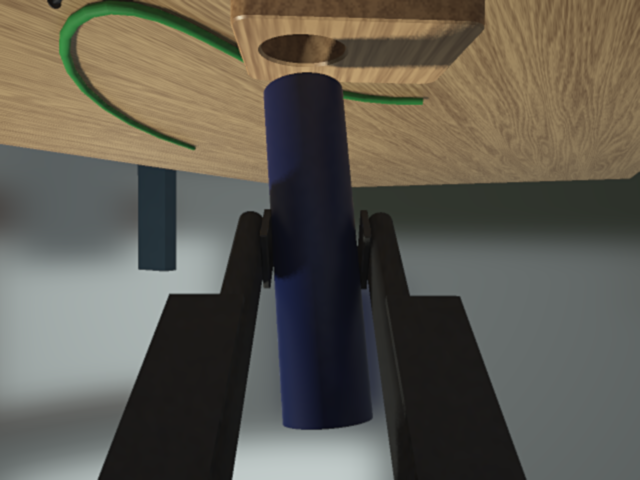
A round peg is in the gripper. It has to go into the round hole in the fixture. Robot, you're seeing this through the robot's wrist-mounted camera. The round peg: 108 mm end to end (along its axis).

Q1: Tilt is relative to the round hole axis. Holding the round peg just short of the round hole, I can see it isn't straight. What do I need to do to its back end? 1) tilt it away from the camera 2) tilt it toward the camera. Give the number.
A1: 1
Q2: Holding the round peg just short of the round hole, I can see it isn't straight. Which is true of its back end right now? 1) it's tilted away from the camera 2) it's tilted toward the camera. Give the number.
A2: 2
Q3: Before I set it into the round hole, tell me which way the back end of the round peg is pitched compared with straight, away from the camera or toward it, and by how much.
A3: Toward the camera by 13°
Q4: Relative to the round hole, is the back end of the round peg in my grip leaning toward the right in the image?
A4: Yes
